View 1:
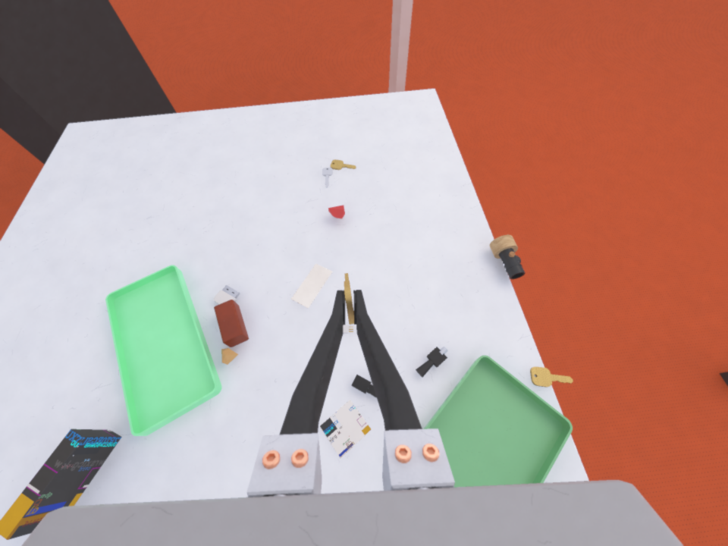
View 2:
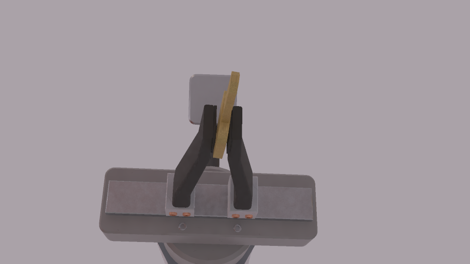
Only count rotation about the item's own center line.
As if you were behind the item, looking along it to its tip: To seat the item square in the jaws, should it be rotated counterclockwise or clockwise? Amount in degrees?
clockwise, 6.3°

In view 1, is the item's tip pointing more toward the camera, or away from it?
away

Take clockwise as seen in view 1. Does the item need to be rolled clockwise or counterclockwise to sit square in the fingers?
clockwise
